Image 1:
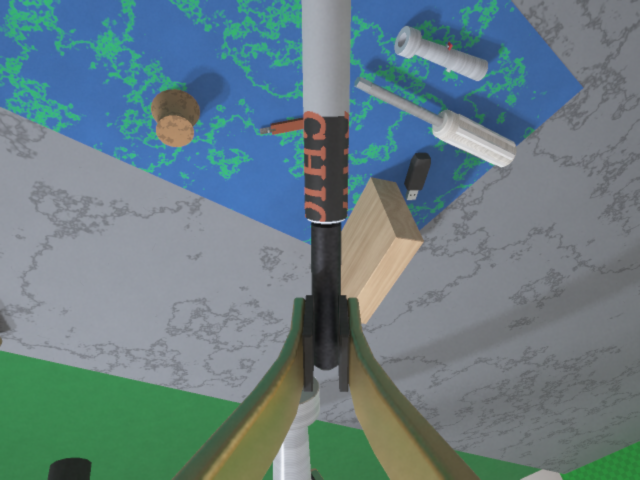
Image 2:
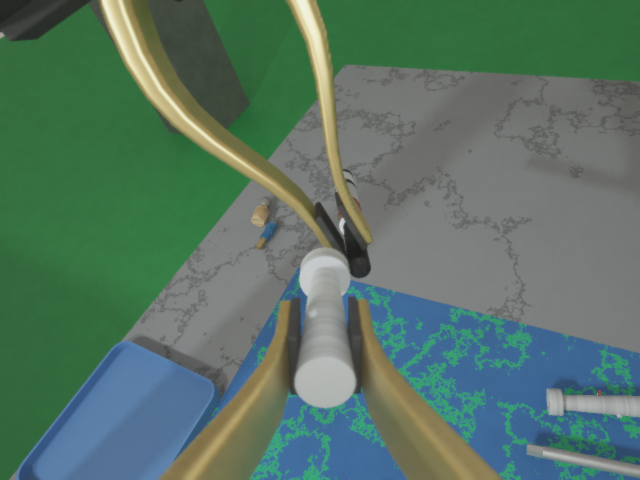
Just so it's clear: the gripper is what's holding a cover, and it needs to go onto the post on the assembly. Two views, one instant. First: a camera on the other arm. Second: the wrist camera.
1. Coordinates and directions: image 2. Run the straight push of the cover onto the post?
No. Move the cover 13.4 mm right and 2.6 mm away from the camera. Then push it straight on.

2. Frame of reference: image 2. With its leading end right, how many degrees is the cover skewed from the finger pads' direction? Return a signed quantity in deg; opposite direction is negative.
1
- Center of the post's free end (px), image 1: x=326, y=365
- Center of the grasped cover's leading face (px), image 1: x=289, y=386
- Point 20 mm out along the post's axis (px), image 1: x=326, y=417
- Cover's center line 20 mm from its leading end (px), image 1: x=290, y=440
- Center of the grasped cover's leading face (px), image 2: x=324, y=269
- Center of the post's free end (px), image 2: x=360, y=270
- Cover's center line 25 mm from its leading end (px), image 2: x=324, y=300
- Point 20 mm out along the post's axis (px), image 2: x=364, y=295
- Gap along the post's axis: 2.1 mm
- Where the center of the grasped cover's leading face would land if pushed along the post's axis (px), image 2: x=324, y=267
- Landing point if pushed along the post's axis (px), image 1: x=289, y=380
